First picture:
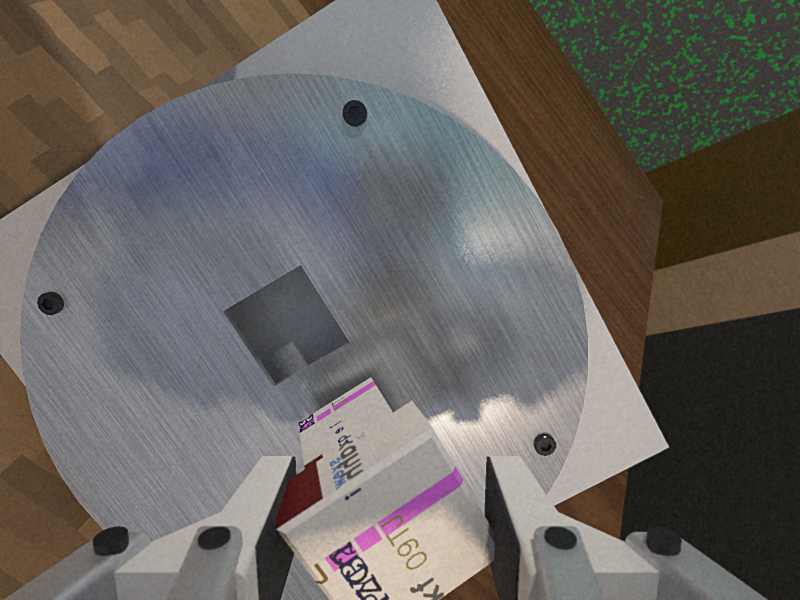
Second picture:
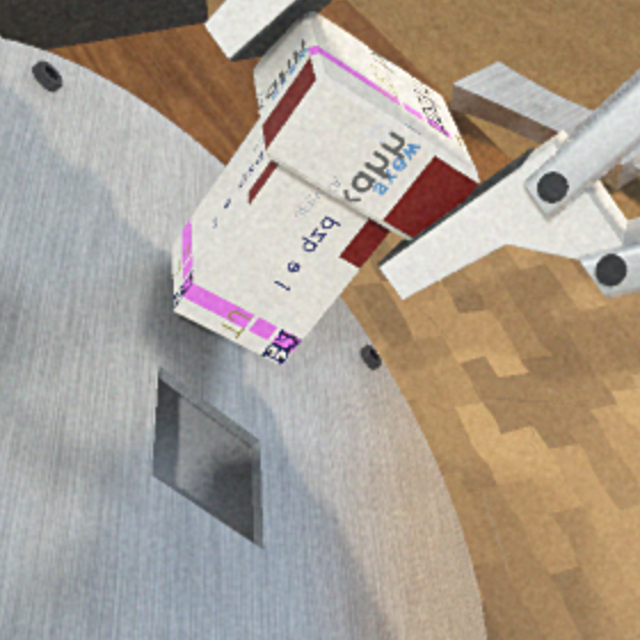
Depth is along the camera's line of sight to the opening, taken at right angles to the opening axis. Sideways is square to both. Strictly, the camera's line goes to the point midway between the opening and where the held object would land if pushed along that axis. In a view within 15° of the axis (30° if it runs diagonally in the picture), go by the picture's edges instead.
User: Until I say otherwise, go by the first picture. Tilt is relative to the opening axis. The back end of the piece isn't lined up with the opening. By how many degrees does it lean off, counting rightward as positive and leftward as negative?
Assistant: +12°
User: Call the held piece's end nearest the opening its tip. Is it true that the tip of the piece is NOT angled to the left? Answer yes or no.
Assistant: no
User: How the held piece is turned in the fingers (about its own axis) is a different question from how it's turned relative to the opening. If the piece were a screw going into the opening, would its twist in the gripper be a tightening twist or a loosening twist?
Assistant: It would be a loosening twist of 29 degrees.
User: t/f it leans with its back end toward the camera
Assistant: true
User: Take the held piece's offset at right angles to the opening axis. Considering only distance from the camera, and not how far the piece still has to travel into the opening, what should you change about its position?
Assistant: Move it closer to the camera
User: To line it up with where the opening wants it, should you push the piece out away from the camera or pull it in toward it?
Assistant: Pull in
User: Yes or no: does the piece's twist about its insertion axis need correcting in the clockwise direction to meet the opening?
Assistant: No
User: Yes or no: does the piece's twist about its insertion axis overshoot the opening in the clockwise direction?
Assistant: Yes
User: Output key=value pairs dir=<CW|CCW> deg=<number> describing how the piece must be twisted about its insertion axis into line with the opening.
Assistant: dir=CCW deg=2
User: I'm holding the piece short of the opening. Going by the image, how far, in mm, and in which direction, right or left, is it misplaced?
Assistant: 27.9 mm, right
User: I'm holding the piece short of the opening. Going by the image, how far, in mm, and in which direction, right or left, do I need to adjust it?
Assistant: 27.9 mm, left
